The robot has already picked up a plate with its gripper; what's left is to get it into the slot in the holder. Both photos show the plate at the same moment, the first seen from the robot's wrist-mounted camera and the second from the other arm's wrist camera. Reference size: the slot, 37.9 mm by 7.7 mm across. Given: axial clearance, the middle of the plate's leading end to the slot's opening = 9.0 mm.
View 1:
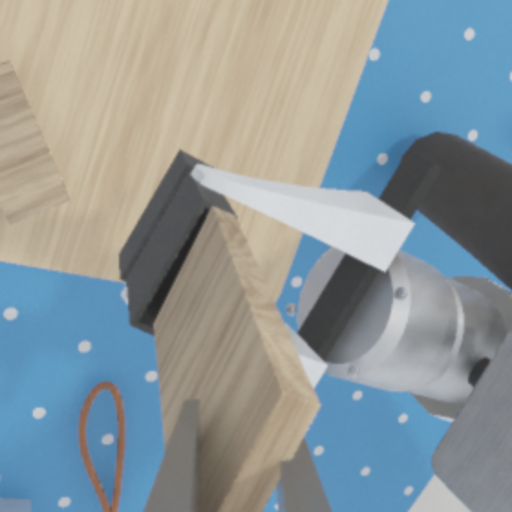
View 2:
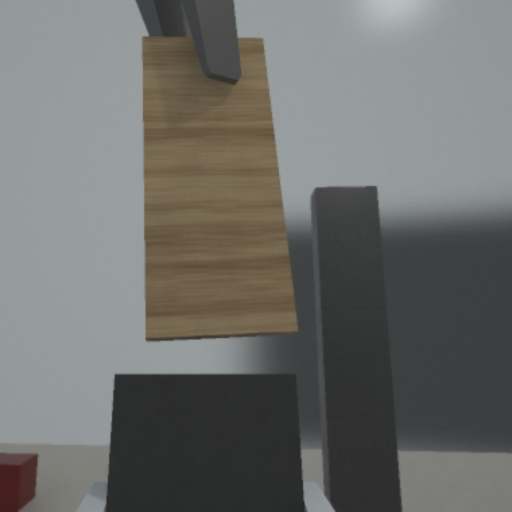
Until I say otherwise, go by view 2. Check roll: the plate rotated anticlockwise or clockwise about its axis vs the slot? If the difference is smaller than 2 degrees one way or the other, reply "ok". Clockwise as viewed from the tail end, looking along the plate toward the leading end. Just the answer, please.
Anticlockwise
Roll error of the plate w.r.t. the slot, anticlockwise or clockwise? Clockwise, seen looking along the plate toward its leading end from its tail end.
Anticlockwise
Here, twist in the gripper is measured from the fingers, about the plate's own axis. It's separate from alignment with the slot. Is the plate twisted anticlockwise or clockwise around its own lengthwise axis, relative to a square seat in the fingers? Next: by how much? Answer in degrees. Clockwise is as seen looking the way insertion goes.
Clockwise, 26 degrees
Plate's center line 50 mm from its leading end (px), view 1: (217, 367)
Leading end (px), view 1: (194, 270)
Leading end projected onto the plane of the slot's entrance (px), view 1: (190, 259)
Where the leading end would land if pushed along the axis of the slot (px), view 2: (221, 375)
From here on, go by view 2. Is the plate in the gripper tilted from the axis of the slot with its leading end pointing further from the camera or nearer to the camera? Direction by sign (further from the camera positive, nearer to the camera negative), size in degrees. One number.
1
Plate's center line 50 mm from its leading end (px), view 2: (209, 155)
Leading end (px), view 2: (221, 336)
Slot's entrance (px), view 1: (183, 271)
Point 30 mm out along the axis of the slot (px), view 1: (196, 314)
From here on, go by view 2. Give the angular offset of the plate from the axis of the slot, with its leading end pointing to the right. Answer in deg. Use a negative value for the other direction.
3
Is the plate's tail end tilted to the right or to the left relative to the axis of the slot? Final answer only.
Left
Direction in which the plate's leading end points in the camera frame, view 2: [0.06, 0.93, -0.37]
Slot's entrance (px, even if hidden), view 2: (205, 375)
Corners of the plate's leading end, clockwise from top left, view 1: (212, 205), (235, 215), (176, 332), (153, 324)
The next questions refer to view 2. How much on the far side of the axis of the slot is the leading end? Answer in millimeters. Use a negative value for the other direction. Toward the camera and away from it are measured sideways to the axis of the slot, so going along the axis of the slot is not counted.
0.2
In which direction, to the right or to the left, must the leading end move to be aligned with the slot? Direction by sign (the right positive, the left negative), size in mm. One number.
-4.0
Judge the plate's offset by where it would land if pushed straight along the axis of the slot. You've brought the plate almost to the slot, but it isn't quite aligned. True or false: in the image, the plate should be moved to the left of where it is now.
True
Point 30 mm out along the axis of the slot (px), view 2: (205, 254)
